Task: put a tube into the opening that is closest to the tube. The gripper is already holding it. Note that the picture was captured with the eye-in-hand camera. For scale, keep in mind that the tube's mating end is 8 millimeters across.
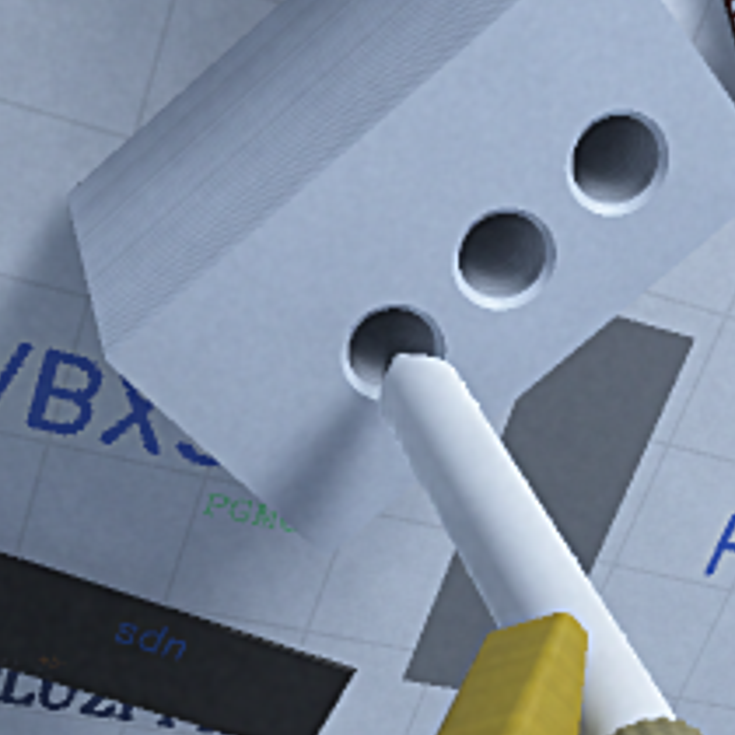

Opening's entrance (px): [393, 353]
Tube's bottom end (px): [401, 363]
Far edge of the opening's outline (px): [411, 389]
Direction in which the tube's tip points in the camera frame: [-0.35, -0.57, 0.74]
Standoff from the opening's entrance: 3 mm
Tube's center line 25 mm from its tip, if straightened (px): [464, 491]
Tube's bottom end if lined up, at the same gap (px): [399, 365]
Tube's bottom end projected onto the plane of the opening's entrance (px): [396, 352]
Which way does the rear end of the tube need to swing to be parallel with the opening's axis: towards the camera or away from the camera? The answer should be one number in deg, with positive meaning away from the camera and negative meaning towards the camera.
0
